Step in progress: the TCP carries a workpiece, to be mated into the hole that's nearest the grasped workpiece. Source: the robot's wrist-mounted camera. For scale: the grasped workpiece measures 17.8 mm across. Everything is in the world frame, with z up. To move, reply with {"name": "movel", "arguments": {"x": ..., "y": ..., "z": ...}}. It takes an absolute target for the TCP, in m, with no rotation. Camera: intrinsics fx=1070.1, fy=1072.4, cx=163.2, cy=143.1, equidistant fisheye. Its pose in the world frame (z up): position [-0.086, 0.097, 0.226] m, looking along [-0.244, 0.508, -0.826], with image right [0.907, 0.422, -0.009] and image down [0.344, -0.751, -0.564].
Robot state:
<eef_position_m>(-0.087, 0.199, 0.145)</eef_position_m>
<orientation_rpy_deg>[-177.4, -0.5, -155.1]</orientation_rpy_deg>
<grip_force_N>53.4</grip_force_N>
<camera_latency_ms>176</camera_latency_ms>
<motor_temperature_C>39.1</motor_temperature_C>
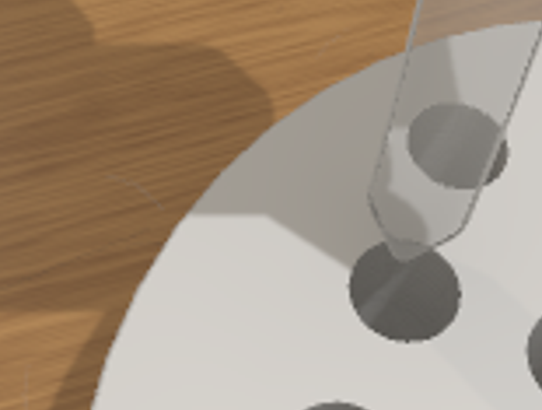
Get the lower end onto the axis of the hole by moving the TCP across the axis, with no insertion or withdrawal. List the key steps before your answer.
Now at (-0.087, 0.199, 0.145)
Move by (0.003, -0.007, 0.000)
x: -0.087 + 0.003 = -0.084
y: 0.199 - 0.007 = 0.192
z: 0.145 + 0.000 = 0.145
Answer: {"name": "movel", "arguments": {"x": -0.084, "y": 0.192, "z": 0.145}}
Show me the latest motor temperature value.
39.1 C
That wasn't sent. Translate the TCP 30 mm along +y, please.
{"name": "movel", "arguments": {"x": -0.087, "y": 0.229, "z": 0.145}}
